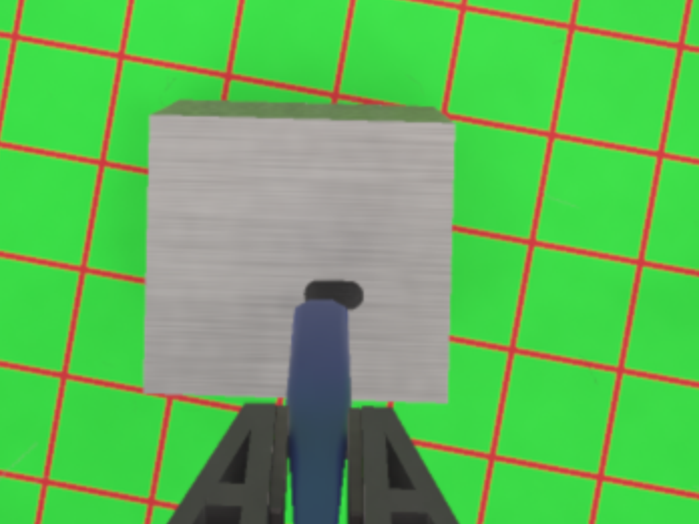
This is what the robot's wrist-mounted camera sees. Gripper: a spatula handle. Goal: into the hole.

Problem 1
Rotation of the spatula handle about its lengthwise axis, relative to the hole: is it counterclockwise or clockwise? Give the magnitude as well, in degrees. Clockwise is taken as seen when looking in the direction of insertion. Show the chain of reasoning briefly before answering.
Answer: Across its leading end, its midline runs from (305, 305) to (337, 306)
Matched to the hole, that would run from (305, 305) to (337, 306)
So it's rolled about 0°
Final answer: 0 degrees
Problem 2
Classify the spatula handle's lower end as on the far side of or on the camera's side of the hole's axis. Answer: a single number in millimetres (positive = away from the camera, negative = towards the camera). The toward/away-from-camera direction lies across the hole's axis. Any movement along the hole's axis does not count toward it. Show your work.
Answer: Leading end at (321, 306), hole at (333, 295)
Gap along the axis ≈ 9.0 mm
Pushed straight in, it lands at (321, 293)
Its miss has a component of 1.5 px towards the camera
Scale that way ≈ 4.48 px/mm
Offset = 1.5 / 4.48 = 0.3 mm
Final answer: -0.3
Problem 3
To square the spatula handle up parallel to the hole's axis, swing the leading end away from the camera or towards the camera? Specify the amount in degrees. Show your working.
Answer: Leading end at (321, 306)
50 mm back along its center line: (317, 443)
If it were straight, that would be at (318, 405)
The difference has a component of 39.2 px away from the camera
At about 6.32 px/mm, that's 39.2 / 6.32 = 6.2 mm
Its tail end leans asin(6.2 / 50) = 7° that way, so its leading end points towards the camera
Final answer: Away, 7 degrees
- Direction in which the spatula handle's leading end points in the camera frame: [0.02, -0.13, 0.99]
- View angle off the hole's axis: 17 degrees
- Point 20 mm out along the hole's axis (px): (334, 325)
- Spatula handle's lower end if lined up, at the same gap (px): (334, 307)
